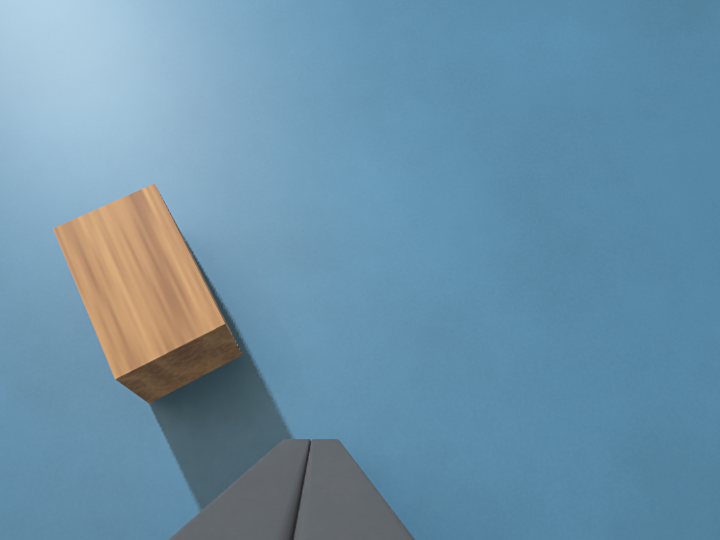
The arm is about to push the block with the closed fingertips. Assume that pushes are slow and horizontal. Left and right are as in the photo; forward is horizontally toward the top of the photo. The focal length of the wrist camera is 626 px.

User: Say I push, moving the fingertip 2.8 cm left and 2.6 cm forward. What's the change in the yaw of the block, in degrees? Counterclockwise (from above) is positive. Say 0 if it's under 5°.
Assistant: 0

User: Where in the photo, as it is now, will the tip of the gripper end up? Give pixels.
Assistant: (201, 340)

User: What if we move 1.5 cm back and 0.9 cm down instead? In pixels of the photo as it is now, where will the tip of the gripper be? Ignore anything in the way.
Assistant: (311, 515)

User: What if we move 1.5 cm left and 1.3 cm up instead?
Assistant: (235, 436)

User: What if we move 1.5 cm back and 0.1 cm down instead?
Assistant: (309, 513)

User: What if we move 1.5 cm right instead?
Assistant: (376, 446)

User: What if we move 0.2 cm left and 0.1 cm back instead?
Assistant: (300, 449)
